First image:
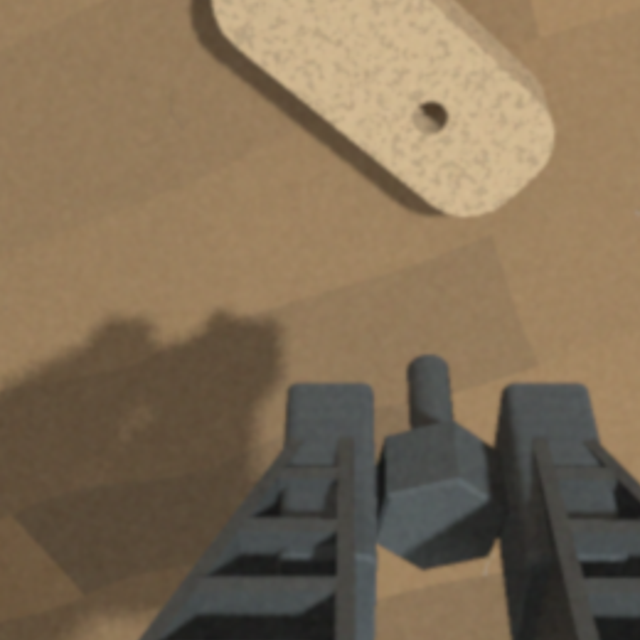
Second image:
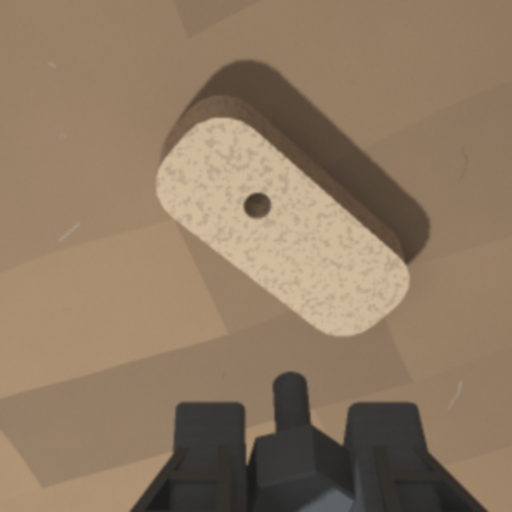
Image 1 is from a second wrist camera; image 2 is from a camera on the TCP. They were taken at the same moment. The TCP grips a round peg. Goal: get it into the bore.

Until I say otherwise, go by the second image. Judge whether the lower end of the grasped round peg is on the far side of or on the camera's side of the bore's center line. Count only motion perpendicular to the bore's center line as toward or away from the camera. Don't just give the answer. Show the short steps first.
The second image: leading end at (289, 385), bore at (257, 206)
The first image: leading end at (427, 370), bore at (430, 118)
Let g be the gap along the axis, d the offset away from the second image's camera, and s the offset to the right in the second image
s ≈ 4.0 mm
In the second image it looks 30.0 mm out along the axis: 0.48 g + 0.88 d - 0.02 s = 30.0
In the first image it looks 33.4 mm out along the axis: 0.46 g - 0.88 d - 0.05 s = 33.4
Solving: g = 67.7 mm, d = -2.8 mm
Answer: camera's side
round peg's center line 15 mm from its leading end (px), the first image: (433, 445)
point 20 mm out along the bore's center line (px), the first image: (436, 175)
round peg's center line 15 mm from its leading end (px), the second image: (294, 445)
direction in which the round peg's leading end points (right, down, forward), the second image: [0.01, -0.71, 0.70]
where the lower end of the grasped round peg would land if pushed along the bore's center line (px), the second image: (274, 194)
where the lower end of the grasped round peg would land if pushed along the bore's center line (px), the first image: (409, 133)
